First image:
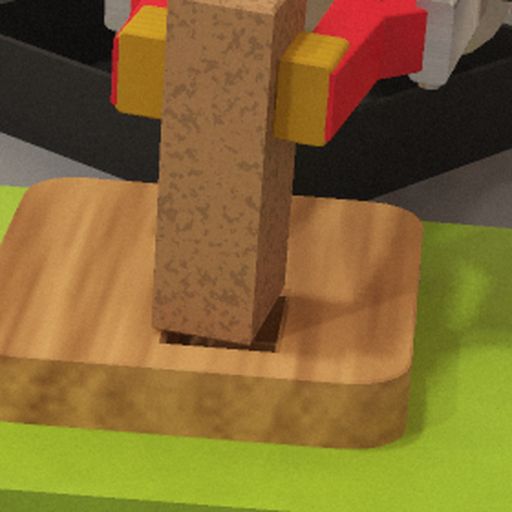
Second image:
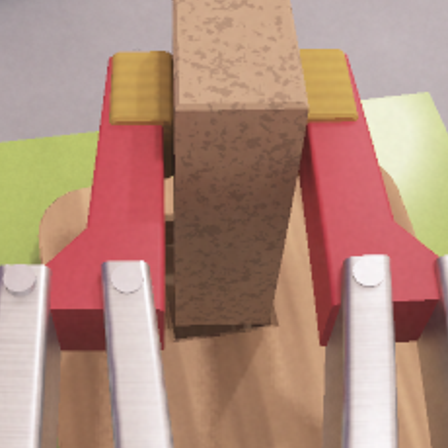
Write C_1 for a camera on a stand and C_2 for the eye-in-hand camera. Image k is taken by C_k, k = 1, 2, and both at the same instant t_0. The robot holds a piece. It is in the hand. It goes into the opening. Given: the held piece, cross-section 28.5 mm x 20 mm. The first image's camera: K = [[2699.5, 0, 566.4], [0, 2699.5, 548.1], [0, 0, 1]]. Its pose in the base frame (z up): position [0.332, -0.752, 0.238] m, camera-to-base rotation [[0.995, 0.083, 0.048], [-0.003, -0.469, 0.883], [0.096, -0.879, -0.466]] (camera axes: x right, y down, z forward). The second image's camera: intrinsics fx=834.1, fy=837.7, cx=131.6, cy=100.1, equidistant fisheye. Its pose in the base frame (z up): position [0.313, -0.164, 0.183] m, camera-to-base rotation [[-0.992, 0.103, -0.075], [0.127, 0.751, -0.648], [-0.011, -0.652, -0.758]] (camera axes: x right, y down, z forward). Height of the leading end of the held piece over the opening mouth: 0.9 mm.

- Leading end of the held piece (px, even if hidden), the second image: (219, 269)

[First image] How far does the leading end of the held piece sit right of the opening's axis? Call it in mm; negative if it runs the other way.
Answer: -2

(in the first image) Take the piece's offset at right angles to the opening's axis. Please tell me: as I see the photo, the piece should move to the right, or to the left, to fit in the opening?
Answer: To the right
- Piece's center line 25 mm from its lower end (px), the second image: (224, 203)

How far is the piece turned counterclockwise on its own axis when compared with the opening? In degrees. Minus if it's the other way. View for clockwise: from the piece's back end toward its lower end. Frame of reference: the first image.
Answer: -9

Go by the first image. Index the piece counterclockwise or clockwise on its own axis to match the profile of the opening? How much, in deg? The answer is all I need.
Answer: Counterclockwise, 9°
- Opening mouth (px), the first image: (227, 315)
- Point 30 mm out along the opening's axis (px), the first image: (232, 174)
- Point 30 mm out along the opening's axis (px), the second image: (221, 194)
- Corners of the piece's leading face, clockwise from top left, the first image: (192, 274), (280, 290), (247, 345), (155, 329)
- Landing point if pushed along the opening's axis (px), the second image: (219, 271)
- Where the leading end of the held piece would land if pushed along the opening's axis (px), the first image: (219, 313)

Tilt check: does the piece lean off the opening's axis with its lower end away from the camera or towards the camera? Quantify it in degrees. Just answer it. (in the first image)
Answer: Away, 2°

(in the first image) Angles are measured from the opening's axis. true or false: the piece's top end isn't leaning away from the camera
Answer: true
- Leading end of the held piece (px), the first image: (219, 309)
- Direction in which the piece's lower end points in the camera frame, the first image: [-0.12, 0.86, 0.50]
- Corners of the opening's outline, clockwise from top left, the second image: (153, 220), (243, 208), (272, 322), (175, 337)
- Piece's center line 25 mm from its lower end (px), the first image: (226, 194)

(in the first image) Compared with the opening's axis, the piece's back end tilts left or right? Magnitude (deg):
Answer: Right, 1°
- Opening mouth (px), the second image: (211, 270)
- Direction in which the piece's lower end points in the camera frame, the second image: [0.04, 0.68, 0.73]

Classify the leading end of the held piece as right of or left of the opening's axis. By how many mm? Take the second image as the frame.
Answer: Right, 2 mm
